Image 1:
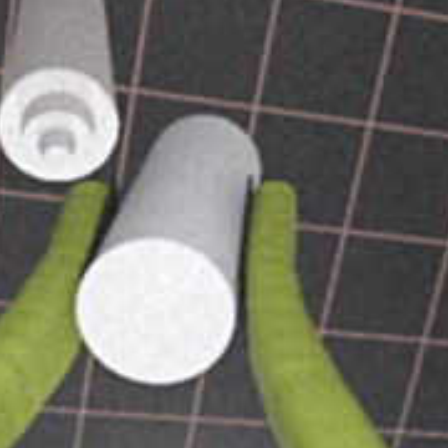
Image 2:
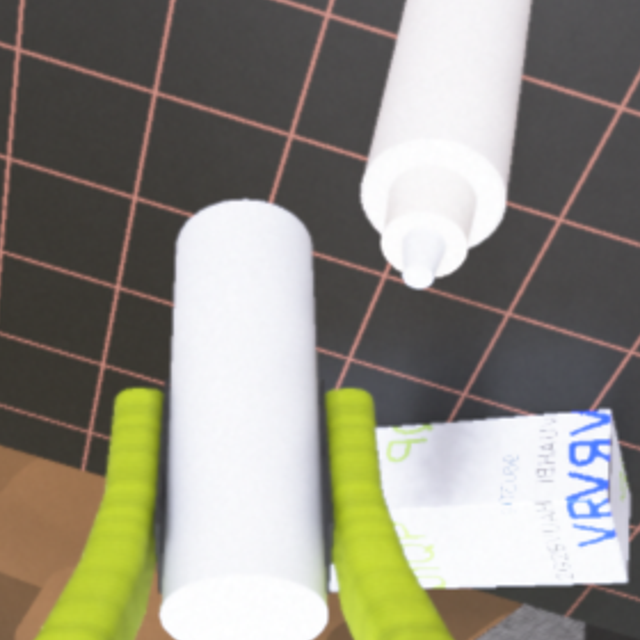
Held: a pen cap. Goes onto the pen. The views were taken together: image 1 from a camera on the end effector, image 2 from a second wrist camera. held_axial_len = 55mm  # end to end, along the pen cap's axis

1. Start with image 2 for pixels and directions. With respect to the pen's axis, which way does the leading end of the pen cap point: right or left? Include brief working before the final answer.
Leading end at (244, 248)
50 mm back along its center line: (244, 578)
If it were straight, that would be at (147, 554)
The difference has a component of 98.8 px right
At about 9.22 px/mm, that's 98.8 / 9.22 = 10.7 mm
Its back end leans asin(10.7 / 50) = 12° that way, so its leading end points left
=> Left

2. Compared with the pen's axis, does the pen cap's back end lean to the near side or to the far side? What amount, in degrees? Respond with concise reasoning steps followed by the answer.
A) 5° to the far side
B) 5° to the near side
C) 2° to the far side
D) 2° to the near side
If it were straight, the pen cap would be seen about 43° from end-on
It's seen about 45° from end-on
Its back end leans 45 - 43 = 2° to the far side, so its leading end points to the near side
=> C
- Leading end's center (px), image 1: (204, 167)
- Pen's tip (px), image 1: (57, 158)
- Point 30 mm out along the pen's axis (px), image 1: (54, 236)
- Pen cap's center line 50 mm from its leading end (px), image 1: (161, 295)
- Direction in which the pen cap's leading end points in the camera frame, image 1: [0.00, -0.31, 0.95]
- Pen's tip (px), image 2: (418, 277)
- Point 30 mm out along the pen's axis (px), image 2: (386, 448)
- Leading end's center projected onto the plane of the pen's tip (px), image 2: (247, 237)
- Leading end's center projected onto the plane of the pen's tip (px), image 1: (203, 163)
